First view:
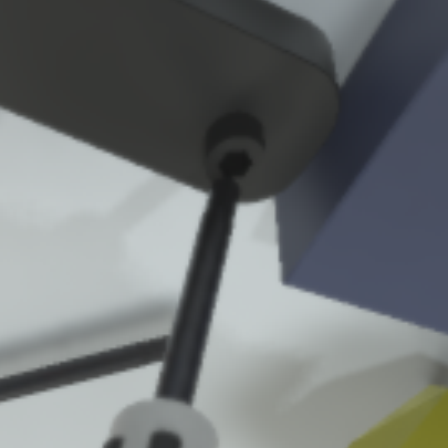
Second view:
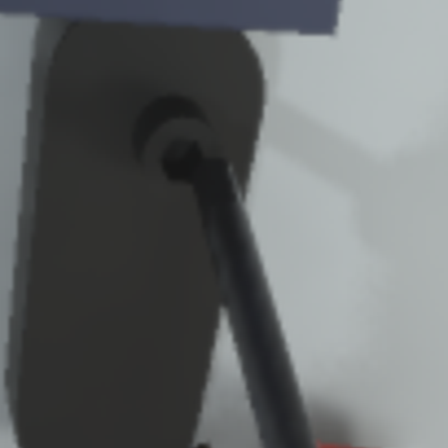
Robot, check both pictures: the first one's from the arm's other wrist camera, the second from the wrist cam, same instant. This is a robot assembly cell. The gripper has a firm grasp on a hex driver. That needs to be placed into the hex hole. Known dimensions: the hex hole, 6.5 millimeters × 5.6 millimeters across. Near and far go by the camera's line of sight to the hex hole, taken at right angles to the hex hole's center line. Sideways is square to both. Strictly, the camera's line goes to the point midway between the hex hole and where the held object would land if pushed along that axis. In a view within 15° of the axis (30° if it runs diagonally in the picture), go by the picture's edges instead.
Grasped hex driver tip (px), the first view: [225, 190]
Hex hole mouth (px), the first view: [235, 164]
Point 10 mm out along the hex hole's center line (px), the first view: [237, 200]
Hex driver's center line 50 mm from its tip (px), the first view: [180, 369]
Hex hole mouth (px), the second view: [182, 161]
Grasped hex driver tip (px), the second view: [212, 174]
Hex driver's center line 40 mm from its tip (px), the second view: [272, 385]
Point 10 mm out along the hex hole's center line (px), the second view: [198, 194]
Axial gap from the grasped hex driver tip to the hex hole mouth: 3 mm
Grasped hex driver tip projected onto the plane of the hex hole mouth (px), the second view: [207, 165]
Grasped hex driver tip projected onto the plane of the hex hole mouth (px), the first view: [224, 179]
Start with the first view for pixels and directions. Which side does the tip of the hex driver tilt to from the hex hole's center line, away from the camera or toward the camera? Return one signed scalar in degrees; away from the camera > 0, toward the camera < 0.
6
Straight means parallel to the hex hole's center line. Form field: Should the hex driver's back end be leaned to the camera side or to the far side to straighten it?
The back end should be leaned 6° to the far side.
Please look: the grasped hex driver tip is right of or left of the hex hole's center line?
Left
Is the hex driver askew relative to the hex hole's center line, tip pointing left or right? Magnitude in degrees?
Right, 9°
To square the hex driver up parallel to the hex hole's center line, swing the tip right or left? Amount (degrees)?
Left, 9°
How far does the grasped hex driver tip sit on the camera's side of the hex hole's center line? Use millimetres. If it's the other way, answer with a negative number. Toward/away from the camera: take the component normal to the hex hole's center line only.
-3
